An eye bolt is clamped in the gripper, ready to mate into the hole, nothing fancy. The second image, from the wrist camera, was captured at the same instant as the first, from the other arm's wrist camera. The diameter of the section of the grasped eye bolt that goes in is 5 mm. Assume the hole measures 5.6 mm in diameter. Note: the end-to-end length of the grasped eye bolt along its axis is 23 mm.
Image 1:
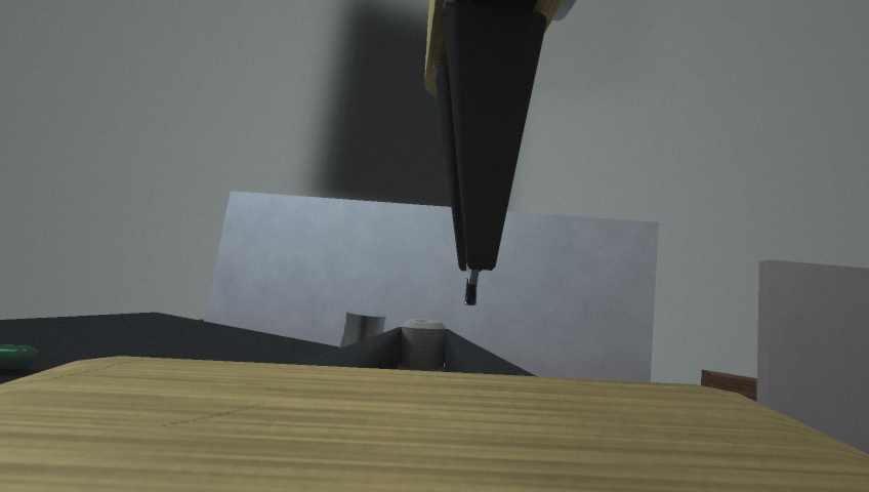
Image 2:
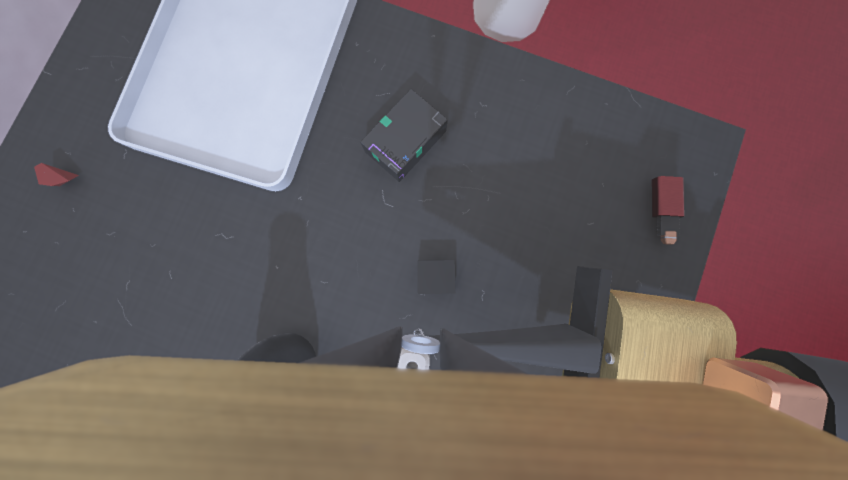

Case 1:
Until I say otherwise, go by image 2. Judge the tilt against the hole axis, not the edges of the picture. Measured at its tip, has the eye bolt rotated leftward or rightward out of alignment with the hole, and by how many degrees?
Leftward, 5°
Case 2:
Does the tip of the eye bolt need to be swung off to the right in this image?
Yes.
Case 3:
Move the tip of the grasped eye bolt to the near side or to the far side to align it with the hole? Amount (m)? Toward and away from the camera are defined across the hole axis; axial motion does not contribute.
0.0178 m to the far side
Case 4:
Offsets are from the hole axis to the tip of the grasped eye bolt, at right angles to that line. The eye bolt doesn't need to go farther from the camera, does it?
Yes, it does.
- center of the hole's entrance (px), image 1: (423, 320)
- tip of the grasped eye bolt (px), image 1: (470, 304)
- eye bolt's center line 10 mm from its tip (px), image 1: (471, 278)
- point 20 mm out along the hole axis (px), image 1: (426, 269)
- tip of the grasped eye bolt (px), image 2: (418, 334)
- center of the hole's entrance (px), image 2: (412, 367)
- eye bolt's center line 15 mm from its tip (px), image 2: (420, 343)
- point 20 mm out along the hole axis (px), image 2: (409, 385)
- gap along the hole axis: 0.0071 m
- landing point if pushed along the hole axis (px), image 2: (419, 330)
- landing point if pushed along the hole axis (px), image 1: (469, 323)
